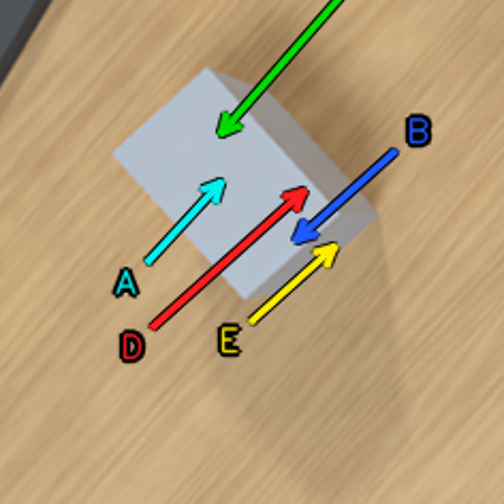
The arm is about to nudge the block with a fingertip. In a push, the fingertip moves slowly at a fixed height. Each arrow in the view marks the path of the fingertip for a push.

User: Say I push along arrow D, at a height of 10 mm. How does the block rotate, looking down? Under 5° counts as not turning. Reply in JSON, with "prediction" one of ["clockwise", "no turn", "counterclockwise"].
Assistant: {"prediction": "counterclockwise"}
